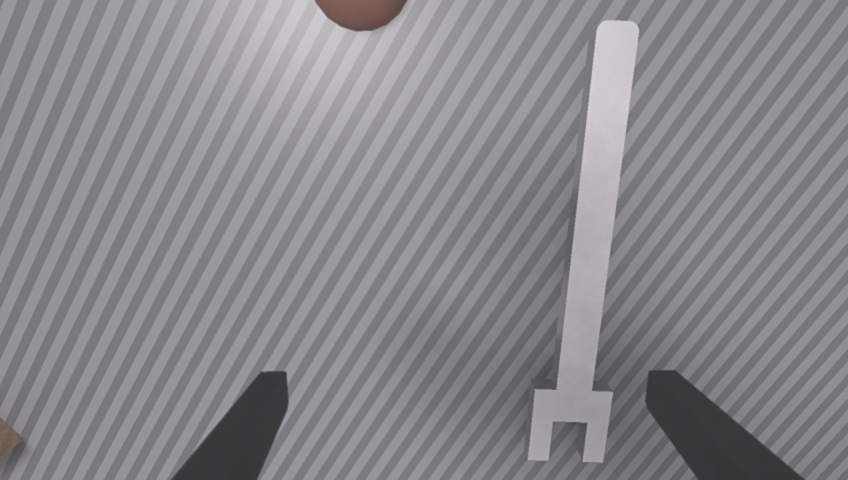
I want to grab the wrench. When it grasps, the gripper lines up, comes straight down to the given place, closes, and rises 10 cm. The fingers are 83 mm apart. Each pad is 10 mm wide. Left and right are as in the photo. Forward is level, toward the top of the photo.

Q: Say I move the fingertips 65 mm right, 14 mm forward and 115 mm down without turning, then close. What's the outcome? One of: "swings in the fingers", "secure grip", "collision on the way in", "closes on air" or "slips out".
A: secure grip
